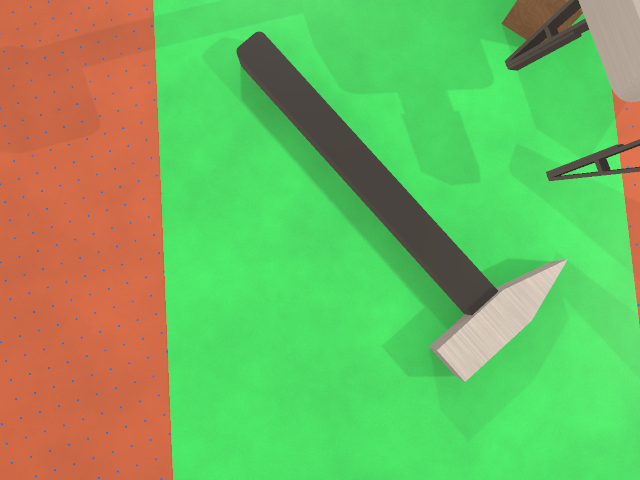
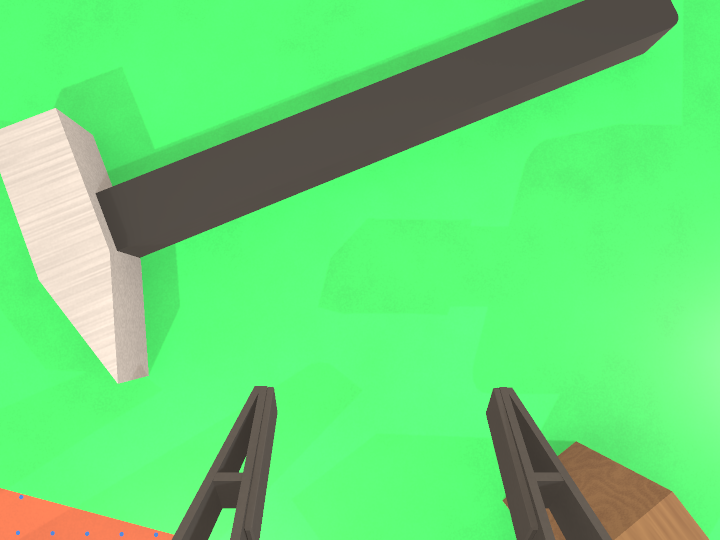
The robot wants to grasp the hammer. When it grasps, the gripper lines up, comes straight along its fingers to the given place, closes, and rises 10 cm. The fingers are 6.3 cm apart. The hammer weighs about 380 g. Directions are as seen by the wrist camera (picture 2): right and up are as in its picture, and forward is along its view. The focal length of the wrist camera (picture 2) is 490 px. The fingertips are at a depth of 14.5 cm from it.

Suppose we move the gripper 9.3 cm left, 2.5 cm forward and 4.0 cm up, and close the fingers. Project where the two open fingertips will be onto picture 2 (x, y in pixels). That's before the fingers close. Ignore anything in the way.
(19, 265) and (202, 267)

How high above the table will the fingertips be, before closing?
1.2 cm

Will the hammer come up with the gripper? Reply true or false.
true

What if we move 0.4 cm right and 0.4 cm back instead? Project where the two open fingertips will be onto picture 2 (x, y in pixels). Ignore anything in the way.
(288, 402) and (506, 403)
